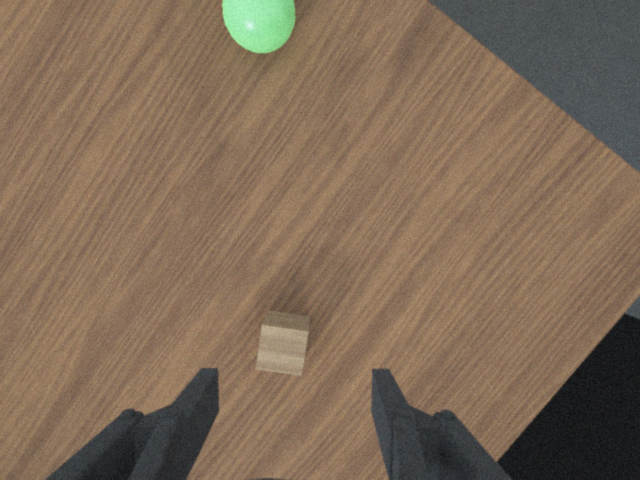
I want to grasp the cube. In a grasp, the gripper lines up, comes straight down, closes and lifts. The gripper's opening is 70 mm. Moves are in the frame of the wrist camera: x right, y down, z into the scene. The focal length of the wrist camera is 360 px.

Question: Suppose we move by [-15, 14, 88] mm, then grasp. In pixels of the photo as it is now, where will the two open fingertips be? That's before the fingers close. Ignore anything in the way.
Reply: [233, 357] and [332, 357]

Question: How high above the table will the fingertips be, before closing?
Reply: 10 mm

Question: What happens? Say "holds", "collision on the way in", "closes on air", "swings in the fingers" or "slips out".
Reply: holds

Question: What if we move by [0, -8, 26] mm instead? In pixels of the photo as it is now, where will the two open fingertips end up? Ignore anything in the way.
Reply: [232, 354] and [364, 355]

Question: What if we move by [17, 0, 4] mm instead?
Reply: [257, 386] and [406, 387]

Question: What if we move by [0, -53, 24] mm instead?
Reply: [231, 269] and [364, 270]

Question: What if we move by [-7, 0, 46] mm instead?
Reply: [228, 357] and [348, 357]
